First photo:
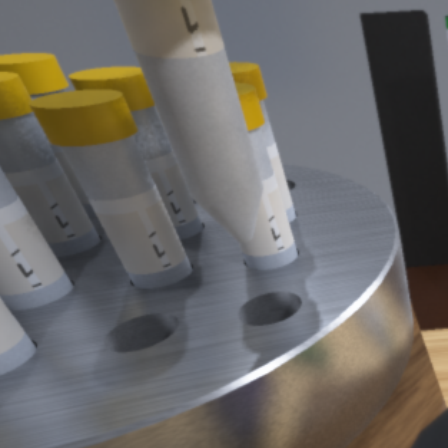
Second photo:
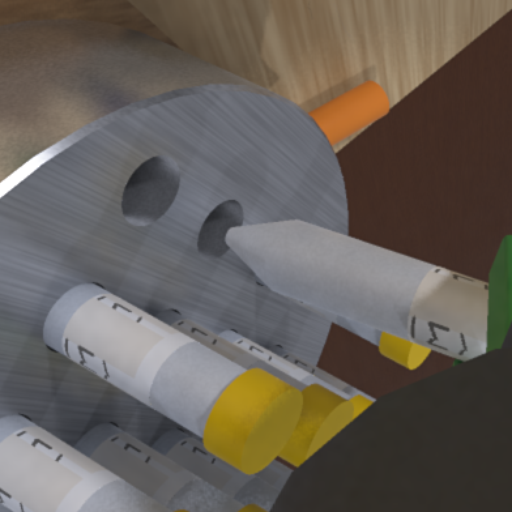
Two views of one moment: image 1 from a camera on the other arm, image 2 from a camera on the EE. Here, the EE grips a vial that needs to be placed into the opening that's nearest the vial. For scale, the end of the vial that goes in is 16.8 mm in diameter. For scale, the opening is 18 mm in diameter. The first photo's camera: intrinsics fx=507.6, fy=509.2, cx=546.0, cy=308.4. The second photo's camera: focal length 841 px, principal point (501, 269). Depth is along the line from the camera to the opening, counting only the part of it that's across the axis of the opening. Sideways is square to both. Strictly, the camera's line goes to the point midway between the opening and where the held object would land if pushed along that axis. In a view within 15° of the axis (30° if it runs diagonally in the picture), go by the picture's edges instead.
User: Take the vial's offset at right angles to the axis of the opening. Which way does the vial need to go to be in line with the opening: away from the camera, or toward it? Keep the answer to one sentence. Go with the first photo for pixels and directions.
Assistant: It needs to go toward the camera.

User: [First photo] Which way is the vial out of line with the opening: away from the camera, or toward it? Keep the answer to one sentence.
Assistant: It is out of line away from the camera.

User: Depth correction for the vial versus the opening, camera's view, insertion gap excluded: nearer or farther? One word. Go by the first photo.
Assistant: nearer

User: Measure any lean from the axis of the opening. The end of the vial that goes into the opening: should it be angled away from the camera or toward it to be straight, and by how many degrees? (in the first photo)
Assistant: Toward the camera, 7.1°
